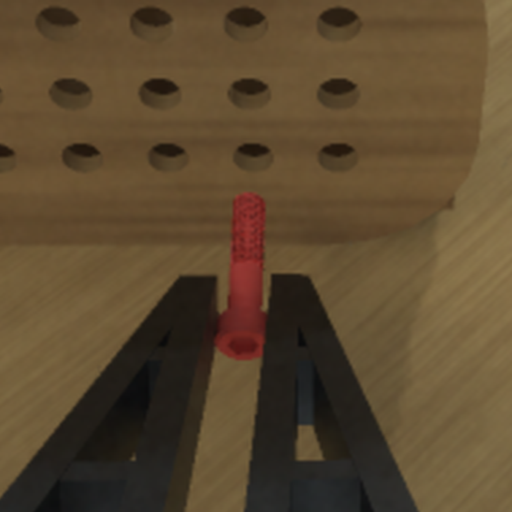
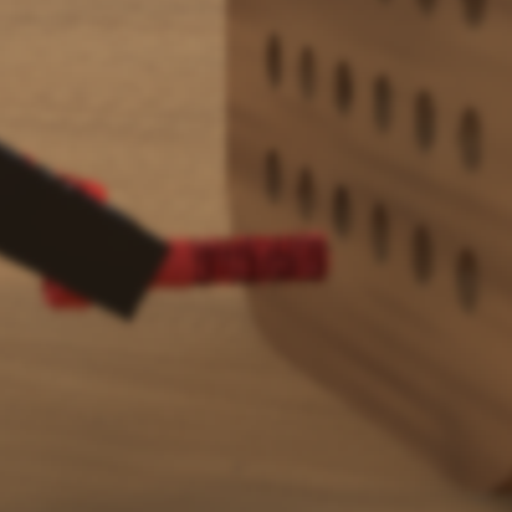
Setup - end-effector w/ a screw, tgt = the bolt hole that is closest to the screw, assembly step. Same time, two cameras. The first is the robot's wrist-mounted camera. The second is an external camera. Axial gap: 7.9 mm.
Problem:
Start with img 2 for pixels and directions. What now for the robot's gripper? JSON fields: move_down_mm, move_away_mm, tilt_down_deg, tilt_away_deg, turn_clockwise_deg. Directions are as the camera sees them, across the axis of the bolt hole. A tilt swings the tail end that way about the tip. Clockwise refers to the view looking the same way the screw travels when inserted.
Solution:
{"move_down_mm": 0.3, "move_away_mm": -0.2, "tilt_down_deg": 0, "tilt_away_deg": 0, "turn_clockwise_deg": 0}
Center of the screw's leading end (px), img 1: (249, 203)
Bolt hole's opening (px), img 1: (253, 157)
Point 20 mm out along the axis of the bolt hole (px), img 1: (247, 280)
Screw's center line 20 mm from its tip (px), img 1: (243, 333)
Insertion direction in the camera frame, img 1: [-0.02, -0.75, 0.66]
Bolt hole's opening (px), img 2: (422, 256)
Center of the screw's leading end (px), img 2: (323, 257)
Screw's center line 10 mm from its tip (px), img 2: (197, 262)
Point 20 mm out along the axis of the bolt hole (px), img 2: (171, 267)
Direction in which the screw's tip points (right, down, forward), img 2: [0.97, -0.04, 0.25]
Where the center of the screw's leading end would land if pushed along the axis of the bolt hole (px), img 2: (421, 253)
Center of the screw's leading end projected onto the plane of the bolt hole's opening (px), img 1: (251, 156)
